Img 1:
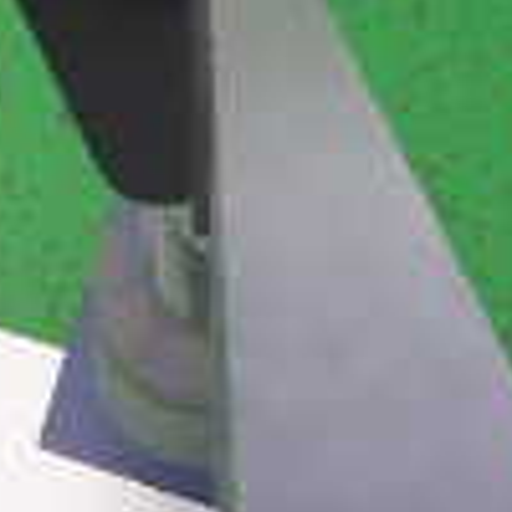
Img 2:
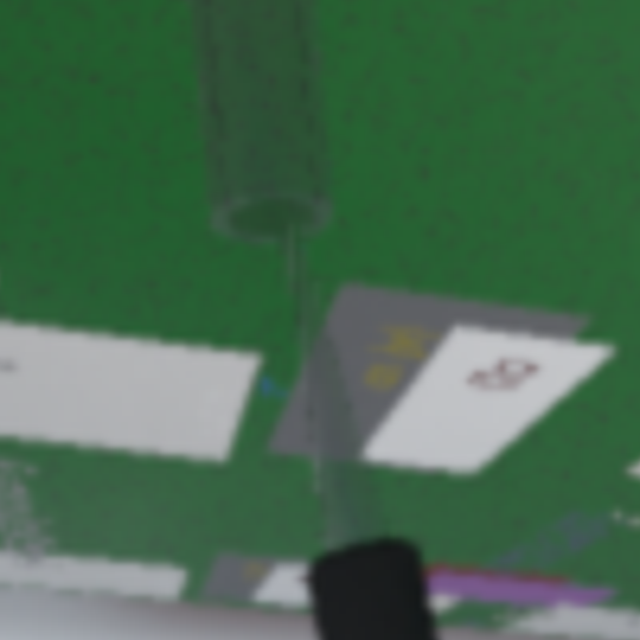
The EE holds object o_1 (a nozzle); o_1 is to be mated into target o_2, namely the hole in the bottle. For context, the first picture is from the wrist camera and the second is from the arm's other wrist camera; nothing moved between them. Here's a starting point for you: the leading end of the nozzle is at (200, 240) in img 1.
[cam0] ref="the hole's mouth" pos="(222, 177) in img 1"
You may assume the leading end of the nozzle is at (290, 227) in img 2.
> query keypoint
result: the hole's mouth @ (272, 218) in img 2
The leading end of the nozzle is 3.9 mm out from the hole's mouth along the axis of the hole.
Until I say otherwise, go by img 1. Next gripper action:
Swing the nozzle's rear end 7° right and 3° to the far side, pivoting on its tip. Shift the nozzle 0.0013 m right and 0.0075 m to the far side. Then guide it straight in.
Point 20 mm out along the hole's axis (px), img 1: (231, 99)
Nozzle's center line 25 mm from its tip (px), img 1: (170, 159)
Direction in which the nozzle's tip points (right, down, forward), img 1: [0.14, 0.48, 0.87]
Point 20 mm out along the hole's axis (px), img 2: (291, 429)
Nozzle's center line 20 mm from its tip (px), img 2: (336, 444)
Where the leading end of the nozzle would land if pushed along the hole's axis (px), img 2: (286, 183)
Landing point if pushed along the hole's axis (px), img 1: (199, 253)
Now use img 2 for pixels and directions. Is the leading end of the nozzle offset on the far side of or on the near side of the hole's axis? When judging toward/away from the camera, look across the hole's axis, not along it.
Near side
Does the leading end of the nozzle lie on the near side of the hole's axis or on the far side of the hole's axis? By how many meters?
Near side, 0.0074 m
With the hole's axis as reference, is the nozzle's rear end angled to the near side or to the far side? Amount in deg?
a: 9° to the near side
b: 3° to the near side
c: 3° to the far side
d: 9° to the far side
b
